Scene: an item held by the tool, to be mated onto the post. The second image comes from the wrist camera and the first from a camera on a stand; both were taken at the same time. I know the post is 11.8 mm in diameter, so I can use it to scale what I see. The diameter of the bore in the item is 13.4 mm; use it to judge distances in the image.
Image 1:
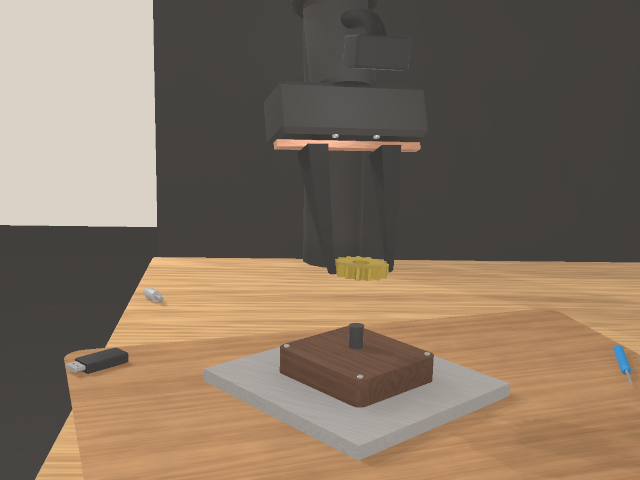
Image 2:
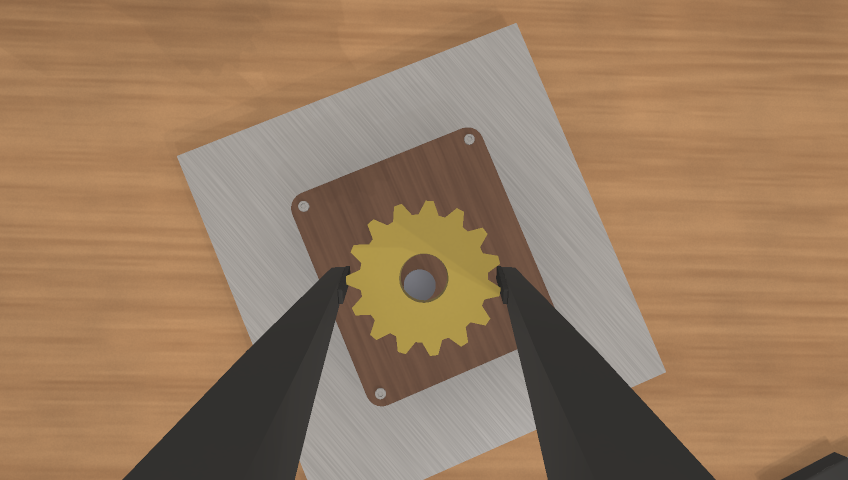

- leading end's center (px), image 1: (360, 274)
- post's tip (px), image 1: (356, 325)
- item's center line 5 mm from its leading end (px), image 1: (360, 267)
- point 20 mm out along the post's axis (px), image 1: (357, 300)
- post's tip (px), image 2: (419, 285)
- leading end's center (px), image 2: (423, 277)
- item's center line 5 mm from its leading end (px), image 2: (423, 277)
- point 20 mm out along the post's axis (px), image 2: (421, 287)
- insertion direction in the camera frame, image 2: [-0.04, 0.05, 1.00]
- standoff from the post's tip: 42 mm
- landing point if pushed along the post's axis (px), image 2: (419, 275)
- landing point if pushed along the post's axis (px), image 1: (358, 326)
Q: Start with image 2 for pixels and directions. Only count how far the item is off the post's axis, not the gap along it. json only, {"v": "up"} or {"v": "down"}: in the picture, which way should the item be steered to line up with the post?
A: {"v": "down"}
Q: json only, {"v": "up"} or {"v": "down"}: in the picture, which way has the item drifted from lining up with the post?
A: {"v": "up"}
